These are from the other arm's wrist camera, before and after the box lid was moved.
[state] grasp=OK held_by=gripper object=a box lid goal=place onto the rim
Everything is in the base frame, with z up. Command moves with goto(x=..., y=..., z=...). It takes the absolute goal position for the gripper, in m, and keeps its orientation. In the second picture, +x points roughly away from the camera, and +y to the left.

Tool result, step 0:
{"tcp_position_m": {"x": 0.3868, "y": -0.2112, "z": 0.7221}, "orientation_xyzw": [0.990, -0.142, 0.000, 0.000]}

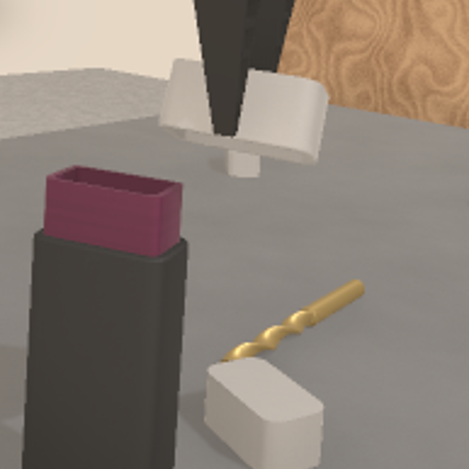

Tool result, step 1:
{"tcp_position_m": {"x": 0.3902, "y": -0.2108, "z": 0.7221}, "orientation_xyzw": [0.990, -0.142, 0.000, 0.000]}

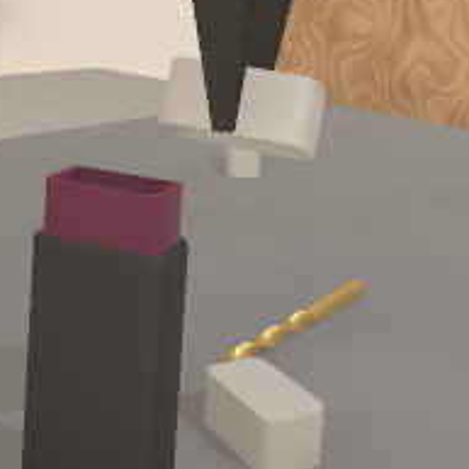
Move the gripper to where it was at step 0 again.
goto(x=0.3868, y=-0.2112, z=0.7221)
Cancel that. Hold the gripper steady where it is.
goto(x=0.3902, y=-0.2108, z=0.7221)
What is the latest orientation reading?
[0.990, -0.142, 0.000, 0.000]
